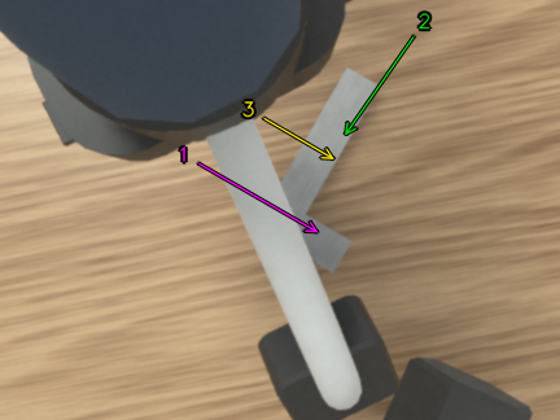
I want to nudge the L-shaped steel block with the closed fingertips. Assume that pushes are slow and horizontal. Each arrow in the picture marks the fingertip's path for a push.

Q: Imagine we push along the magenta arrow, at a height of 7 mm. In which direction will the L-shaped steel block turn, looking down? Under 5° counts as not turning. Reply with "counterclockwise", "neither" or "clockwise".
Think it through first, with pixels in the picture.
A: The push goes from (198, 163) to (316, 231).
In the picture, it goes mostly right.
The center of mass is at (317, 176).
The push's line passes below the center of mass.
Pushing right, below the center of mass, turns it counterclockwise.
Answer: counterclockwise
